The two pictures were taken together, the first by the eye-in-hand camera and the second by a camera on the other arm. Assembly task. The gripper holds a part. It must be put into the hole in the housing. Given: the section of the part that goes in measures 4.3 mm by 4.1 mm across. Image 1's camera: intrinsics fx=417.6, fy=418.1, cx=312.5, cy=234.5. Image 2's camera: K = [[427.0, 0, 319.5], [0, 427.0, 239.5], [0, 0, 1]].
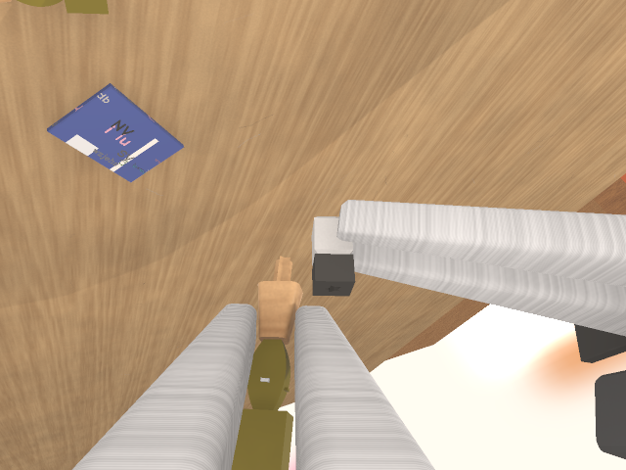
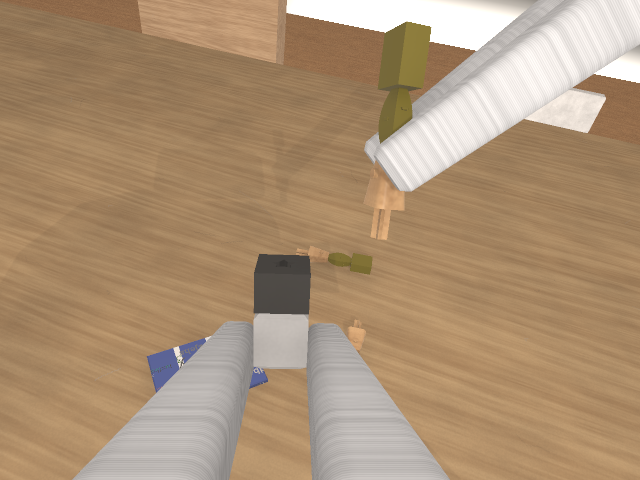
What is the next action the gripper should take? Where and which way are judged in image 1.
Tilt the part's rear end 5 deg right and 4 deg away from the camera, pivoting on its tip. Twist it 14 deg clockwise, as seen from its rear end. Shift the part 14 mm right and 25 mm away from the camera. Then guide it straight in.

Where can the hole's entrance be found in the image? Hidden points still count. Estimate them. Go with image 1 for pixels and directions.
[333, 288]

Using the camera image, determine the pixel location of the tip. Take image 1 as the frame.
[284, 259]

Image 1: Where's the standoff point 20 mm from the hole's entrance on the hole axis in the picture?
[335, 353]

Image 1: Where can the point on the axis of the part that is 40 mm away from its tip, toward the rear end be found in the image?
[262, 428]

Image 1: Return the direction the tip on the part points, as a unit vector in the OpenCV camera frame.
[0.08, -0.83, 0.55]

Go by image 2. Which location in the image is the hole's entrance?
[283, 263]

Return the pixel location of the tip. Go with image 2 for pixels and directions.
[379, 238]

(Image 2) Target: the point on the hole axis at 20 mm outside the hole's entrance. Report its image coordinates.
[285, 173]

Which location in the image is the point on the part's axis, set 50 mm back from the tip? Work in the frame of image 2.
[407, 31]

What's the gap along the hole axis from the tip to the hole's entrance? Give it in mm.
2 mm

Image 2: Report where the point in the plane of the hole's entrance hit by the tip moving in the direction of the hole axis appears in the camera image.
[378, 245]

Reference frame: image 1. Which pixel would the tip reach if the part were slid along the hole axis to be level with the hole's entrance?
[284, 252]

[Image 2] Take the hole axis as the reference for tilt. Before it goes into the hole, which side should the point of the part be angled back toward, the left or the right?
It should be angled back toward the right.
